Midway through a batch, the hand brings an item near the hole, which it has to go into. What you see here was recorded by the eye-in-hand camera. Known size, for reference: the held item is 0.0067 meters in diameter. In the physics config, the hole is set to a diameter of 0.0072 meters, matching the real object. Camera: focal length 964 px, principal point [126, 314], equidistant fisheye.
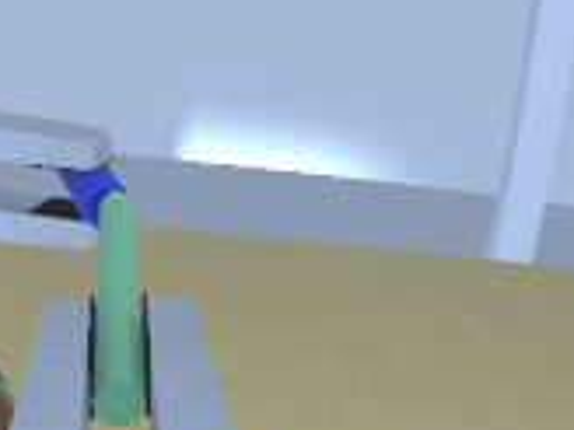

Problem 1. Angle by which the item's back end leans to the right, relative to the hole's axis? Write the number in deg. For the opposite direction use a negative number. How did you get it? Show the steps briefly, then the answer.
Leading end at [117, 207]
50 mm back along its center line: [118, 315]
If it were straight, that would be at [188, 311]
The difference has a component of 68.2 px to the left
At about 6.42 px/mm, that's 68.2 / 6.42 = 10.6 mm
Its back end leans asin(10.6 / 50) = 12° that way, so its leading end points to the right
Answer: -12
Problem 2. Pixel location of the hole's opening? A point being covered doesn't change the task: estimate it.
[105, 205]
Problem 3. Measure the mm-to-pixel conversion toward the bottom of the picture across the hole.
4.5
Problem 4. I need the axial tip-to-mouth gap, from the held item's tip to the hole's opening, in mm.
8.6 mm
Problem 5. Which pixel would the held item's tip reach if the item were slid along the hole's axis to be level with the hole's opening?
[108, 193]
